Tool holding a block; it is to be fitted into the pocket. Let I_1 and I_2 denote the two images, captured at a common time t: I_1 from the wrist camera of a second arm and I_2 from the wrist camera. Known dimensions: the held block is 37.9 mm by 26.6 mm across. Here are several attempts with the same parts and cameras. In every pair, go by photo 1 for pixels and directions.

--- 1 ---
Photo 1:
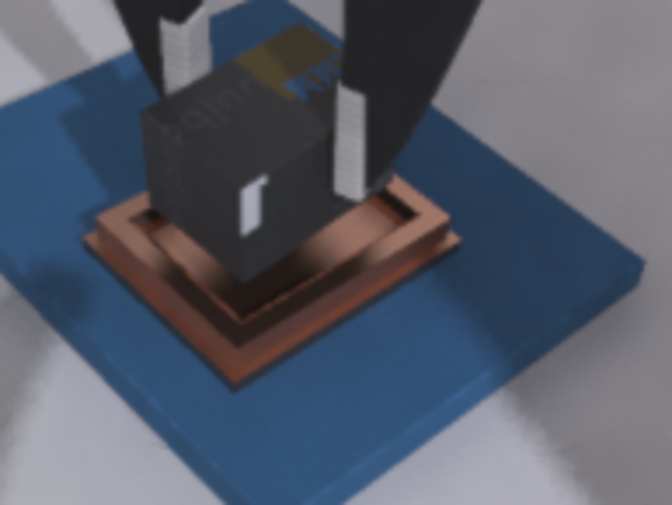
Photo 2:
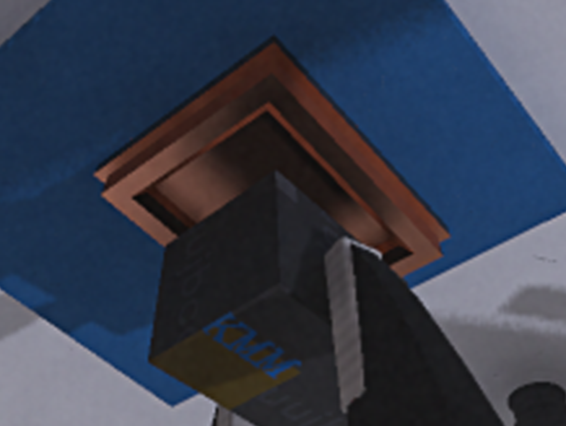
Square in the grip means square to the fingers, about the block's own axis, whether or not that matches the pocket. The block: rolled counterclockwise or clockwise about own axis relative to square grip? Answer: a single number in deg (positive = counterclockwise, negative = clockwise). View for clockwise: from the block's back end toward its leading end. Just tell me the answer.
-18
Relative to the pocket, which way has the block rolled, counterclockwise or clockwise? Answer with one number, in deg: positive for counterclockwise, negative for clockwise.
2
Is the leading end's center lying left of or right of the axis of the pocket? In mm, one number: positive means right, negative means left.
-0.9
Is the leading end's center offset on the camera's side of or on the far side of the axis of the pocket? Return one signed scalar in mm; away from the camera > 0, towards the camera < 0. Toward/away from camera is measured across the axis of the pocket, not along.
-2.7
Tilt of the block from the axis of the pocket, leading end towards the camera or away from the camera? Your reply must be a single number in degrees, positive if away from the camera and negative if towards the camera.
2
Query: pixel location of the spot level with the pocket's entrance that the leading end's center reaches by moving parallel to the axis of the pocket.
(271, 226)
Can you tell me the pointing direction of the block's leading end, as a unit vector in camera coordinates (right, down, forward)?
[-0.08, 0.72, 0.69]
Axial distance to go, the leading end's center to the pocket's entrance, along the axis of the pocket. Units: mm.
8.5 mm

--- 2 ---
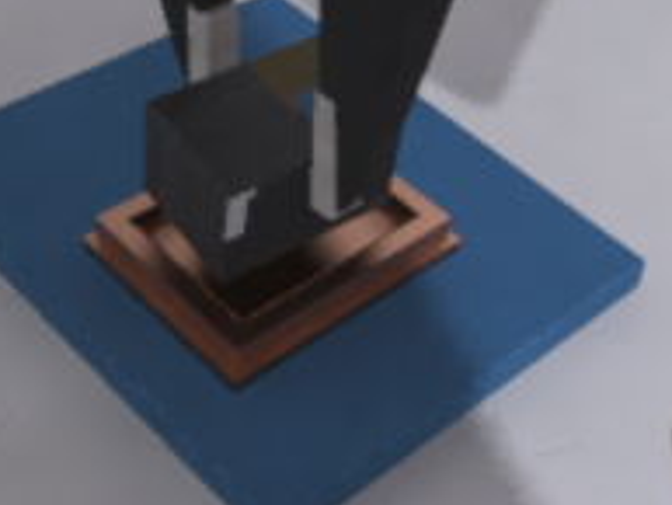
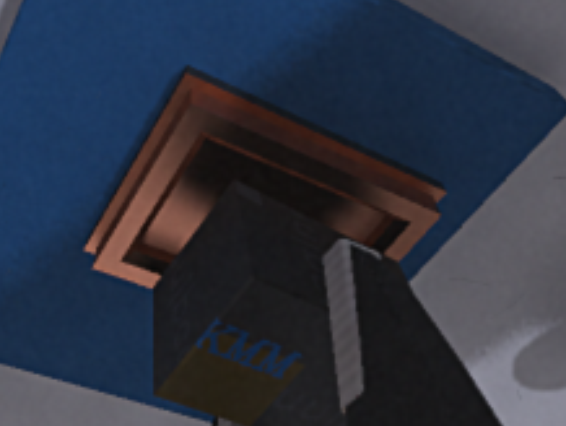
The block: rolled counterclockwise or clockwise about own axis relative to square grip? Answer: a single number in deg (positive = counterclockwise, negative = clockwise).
-6
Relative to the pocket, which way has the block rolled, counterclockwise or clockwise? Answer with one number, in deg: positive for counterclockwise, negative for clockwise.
-5
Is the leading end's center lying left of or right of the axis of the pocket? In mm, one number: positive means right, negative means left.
-2.1
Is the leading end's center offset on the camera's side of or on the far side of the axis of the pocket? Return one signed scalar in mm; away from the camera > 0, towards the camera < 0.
-1.3
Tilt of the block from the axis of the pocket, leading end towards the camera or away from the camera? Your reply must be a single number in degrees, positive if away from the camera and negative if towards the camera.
6
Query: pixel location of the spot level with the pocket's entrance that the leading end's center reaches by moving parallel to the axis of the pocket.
(265, 221)
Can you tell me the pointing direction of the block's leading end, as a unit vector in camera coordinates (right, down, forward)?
[-0.17, 0.67, 0.72]
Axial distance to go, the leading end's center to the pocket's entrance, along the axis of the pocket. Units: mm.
6.4 mm
